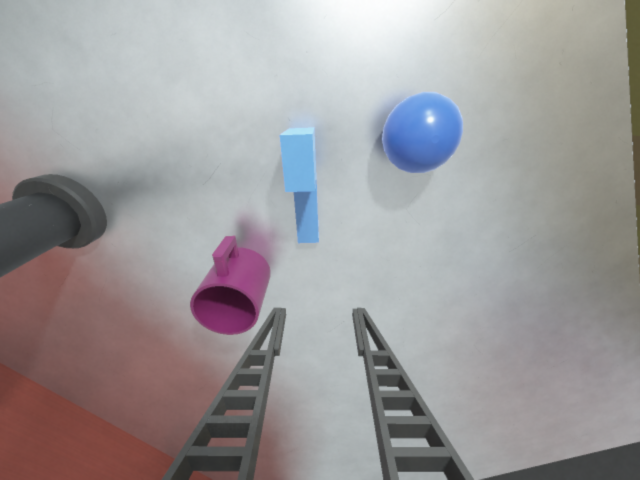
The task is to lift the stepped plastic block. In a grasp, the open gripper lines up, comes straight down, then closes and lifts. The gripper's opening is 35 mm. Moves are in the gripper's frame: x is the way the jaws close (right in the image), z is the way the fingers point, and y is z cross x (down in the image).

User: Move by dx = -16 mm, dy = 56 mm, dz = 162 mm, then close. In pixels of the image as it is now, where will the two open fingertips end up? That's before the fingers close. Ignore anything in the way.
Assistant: (291, 250) and (320, 250)

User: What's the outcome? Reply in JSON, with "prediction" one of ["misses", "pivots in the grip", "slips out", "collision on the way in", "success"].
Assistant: {"prediction": "misses"}
